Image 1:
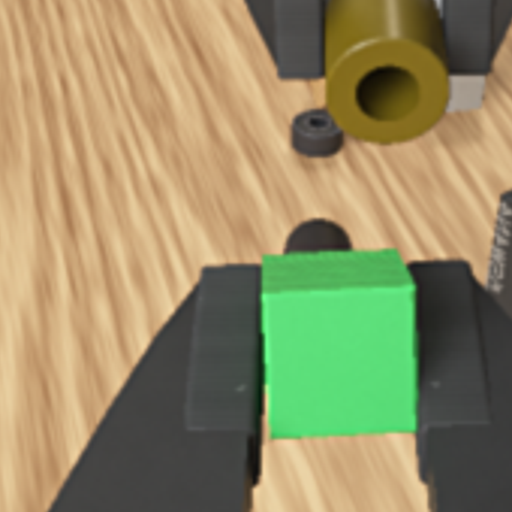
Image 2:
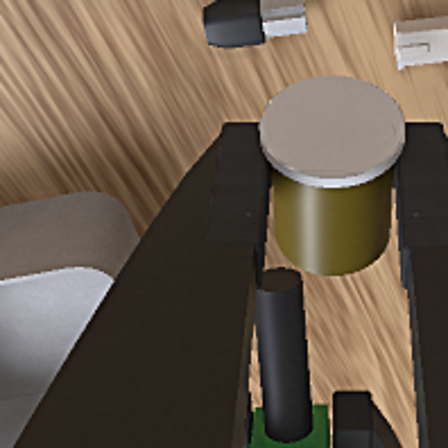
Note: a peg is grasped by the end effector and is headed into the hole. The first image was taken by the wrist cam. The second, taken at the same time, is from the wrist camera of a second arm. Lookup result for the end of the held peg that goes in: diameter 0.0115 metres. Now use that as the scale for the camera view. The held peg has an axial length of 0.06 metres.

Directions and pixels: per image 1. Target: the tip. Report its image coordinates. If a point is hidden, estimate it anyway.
(318,252)
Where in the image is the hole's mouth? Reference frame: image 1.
(387,94)
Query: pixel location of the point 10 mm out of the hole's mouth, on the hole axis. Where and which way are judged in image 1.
(390,125)
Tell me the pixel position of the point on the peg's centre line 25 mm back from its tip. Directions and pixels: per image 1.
(326,291)
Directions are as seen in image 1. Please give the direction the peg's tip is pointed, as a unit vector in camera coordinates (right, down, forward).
[-0.04, -0.19, 0.98]
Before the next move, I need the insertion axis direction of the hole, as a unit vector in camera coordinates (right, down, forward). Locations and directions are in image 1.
[0.01, -0.60, 0.80]
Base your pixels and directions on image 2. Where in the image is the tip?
(276,279)
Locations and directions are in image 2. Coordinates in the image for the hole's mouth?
(332,229)
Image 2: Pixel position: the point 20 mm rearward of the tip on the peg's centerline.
(283,358)
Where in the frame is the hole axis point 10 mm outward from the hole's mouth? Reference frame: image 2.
(333,261)
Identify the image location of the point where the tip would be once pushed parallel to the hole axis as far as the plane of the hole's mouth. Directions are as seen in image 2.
(270,187)
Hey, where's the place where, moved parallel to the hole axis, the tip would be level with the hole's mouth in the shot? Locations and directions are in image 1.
(318,145)
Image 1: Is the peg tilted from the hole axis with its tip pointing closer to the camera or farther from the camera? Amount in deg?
26.1 degrees farther
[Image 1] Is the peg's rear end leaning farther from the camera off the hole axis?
no
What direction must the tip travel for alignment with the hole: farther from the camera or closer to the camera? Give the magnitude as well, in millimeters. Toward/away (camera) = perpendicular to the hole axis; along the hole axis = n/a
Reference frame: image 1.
10.6 mm closer
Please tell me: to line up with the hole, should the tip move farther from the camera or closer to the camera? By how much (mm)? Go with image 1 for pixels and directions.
10.6 mm closer
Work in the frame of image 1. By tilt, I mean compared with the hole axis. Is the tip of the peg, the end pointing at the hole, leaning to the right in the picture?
No
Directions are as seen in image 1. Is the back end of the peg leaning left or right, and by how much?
Right, 3.9°
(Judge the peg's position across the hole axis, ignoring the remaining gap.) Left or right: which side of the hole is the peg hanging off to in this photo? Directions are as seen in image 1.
left
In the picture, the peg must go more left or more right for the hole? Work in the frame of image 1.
More right
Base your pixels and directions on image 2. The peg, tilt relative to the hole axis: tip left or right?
left
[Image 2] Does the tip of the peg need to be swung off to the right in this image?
Yes.
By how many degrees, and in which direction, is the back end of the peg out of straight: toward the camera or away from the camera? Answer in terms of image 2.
26.3°, toward the camera
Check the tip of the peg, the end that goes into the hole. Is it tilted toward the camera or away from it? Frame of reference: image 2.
Away from it
